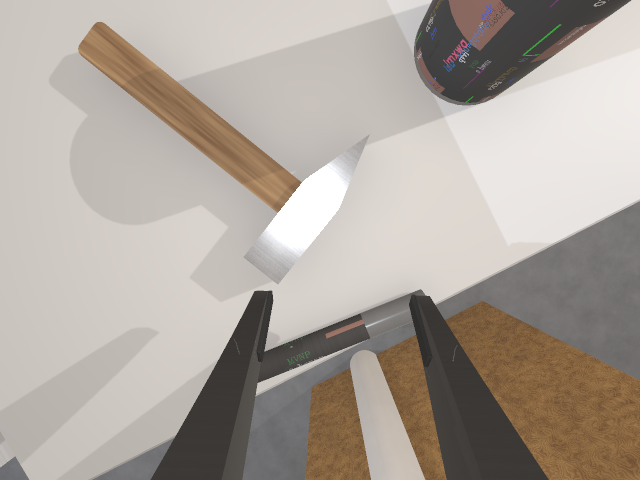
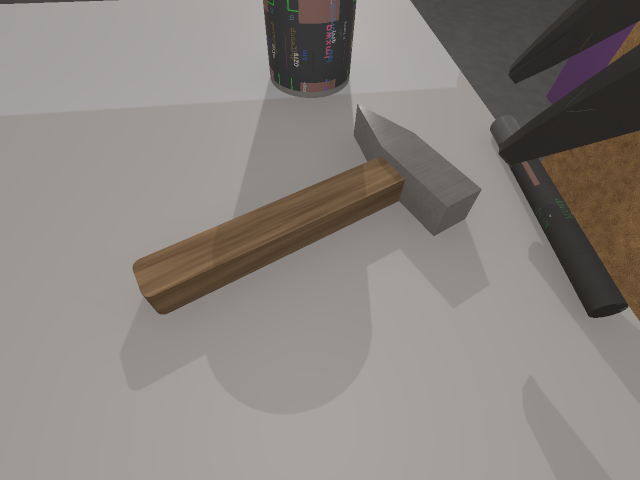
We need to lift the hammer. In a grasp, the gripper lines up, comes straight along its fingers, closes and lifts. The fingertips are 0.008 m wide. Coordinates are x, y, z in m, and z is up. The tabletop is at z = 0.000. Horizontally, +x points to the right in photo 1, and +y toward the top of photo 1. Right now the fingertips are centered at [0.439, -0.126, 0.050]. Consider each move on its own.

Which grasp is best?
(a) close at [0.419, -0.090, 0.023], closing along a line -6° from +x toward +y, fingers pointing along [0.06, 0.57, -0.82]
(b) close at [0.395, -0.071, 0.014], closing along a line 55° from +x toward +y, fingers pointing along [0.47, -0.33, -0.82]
(b)

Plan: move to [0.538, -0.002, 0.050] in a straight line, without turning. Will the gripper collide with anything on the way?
Yes

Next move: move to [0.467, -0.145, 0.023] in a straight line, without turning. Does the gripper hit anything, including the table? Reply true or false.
false

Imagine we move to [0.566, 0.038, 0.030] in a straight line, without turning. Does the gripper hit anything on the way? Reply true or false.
true

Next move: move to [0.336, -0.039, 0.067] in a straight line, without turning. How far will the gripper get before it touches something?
All the way

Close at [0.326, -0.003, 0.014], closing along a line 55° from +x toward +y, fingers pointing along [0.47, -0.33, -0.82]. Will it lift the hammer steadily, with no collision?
No

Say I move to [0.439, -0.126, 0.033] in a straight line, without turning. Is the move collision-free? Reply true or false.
true

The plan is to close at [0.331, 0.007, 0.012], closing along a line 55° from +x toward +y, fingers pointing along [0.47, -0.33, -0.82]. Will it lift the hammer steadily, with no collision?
No.

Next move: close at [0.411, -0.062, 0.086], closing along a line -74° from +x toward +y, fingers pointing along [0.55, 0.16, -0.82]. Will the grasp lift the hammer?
No.

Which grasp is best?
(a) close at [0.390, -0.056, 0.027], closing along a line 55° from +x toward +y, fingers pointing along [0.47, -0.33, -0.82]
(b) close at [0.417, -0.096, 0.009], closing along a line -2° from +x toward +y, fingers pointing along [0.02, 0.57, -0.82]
(b)
